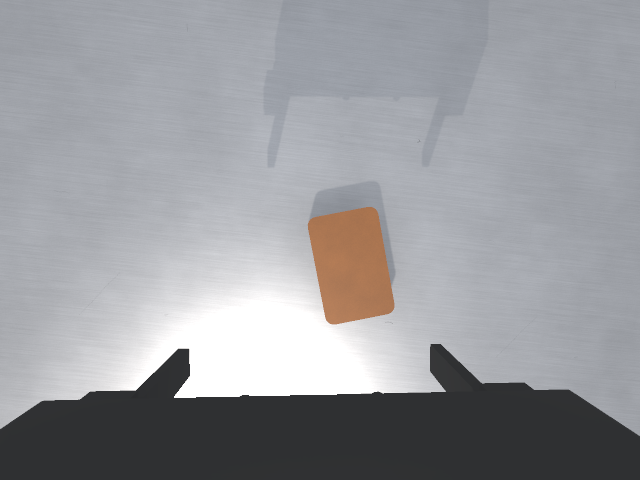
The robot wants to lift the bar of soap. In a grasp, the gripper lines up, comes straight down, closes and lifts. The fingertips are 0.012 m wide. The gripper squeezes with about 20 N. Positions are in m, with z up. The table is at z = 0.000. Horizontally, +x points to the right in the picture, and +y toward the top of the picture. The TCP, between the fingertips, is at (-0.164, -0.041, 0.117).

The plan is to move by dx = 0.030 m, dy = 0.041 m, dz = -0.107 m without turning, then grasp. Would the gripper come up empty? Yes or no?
No
